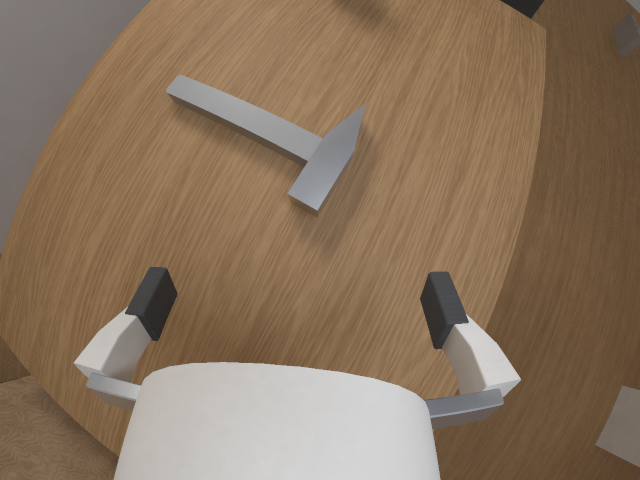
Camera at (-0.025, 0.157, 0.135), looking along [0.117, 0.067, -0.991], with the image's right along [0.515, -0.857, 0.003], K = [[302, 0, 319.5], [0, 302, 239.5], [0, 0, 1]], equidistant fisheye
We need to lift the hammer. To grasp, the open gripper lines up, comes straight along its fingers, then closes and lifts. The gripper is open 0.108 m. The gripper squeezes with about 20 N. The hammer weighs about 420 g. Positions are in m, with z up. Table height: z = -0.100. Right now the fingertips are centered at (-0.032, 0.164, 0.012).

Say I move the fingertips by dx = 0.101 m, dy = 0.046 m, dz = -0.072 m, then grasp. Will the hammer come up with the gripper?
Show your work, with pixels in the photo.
Open fingertips: (249, 128) and (397, 130)
Their height above the table: 0.040 m
Way in: clear.
Between the pads: nothing. They close 0.014 m to the side of it.
Answer: No

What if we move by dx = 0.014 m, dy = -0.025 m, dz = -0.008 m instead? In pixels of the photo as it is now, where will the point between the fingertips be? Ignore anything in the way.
(362, 288)

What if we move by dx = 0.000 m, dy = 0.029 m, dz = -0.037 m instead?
(254, 256)
